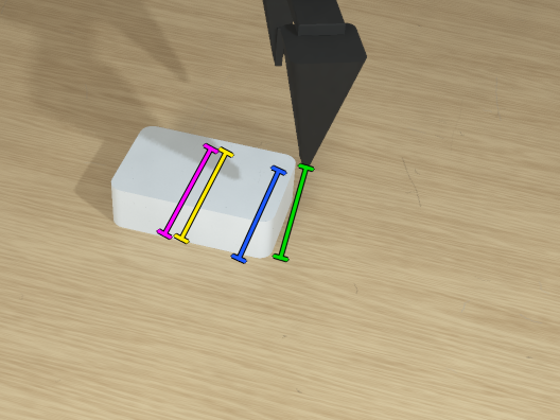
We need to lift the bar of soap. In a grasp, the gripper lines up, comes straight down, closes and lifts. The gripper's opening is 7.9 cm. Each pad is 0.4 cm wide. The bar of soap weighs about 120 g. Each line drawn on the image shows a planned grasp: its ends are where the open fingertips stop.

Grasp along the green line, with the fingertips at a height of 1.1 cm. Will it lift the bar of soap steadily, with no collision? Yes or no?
No
